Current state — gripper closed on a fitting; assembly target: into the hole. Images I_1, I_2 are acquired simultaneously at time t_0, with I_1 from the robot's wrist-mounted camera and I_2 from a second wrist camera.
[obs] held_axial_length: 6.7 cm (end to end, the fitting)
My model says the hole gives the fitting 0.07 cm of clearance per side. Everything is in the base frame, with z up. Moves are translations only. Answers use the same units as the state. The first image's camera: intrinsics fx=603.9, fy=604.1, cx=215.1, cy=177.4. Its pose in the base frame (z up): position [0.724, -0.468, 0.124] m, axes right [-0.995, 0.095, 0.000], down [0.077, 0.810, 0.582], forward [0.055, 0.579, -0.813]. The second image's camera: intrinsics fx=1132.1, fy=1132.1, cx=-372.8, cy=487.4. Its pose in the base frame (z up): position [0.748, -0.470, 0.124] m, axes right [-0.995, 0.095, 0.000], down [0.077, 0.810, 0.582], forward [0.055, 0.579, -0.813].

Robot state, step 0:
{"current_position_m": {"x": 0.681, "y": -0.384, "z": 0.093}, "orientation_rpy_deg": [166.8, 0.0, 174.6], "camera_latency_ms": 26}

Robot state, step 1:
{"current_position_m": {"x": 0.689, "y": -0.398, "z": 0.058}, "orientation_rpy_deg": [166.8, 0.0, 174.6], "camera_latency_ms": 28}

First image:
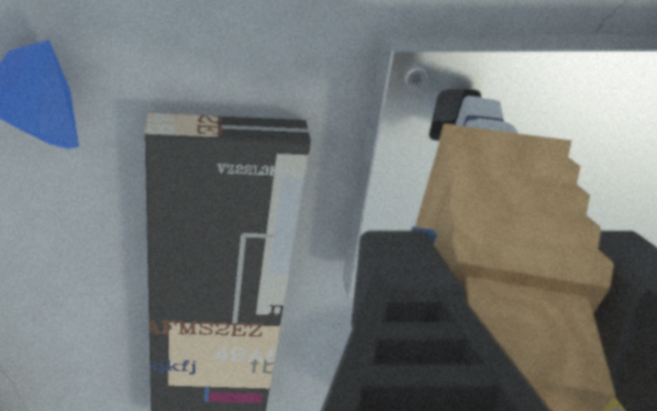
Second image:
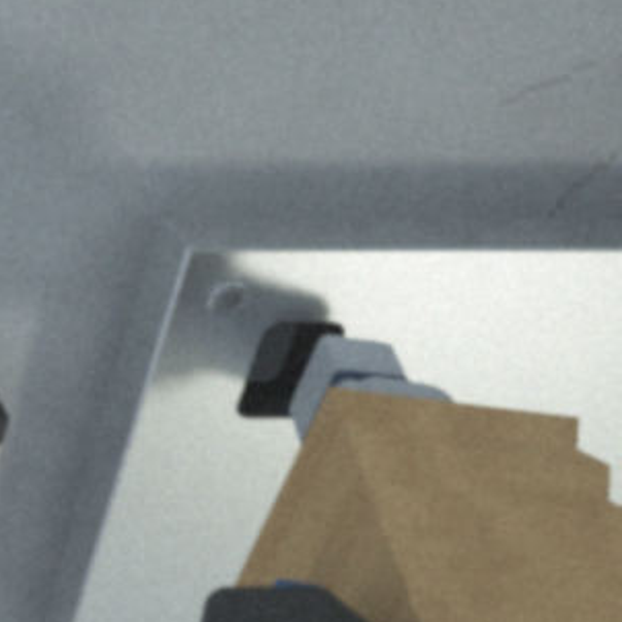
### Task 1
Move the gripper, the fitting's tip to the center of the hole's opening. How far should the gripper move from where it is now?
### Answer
{"x": 0.003, "y": 0.002, "z": -0.003}
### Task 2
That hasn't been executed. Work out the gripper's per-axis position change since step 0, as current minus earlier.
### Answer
{"x": 0.008, "y": -0.014, "z": -0.035}
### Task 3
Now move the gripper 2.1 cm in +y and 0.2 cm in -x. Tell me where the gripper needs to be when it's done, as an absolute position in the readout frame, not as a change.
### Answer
{"x": 0.687, "y": -0.377, "z": 0.058}
